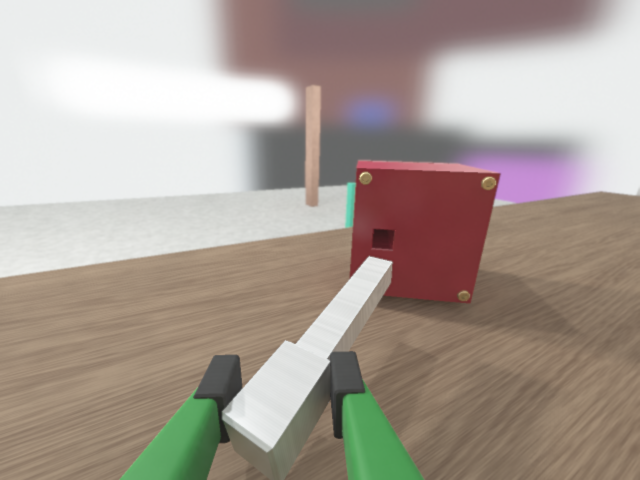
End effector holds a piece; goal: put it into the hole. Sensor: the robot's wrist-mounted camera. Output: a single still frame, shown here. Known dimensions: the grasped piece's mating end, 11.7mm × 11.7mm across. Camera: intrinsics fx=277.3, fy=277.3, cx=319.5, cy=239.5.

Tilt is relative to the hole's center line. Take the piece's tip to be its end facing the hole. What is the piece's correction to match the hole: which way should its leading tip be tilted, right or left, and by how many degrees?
Left, 25 degrees
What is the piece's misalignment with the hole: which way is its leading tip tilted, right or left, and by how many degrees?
Right, 25 degrees
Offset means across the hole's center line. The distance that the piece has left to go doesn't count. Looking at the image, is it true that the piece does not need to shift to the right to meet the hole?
No
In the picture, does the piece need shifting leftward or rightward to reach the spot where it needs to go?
It needs shifting rightward.
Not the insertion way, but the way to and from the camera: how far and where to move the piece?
3 mm closer to the camera
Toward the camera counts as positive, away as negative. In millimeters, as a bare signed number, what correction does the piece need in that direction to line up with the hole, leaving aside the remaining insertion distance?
3
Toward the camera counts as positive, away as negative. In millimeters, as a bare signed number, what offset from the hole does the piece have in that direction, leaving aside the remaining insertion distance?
-3
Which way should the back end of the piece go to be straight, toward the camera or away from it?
Toward the camera, by 4°.
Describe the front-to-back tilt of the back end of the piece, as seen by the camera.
Leaning away from the camera
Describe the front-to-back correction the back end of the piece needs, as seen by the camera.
Leaning toward the camera
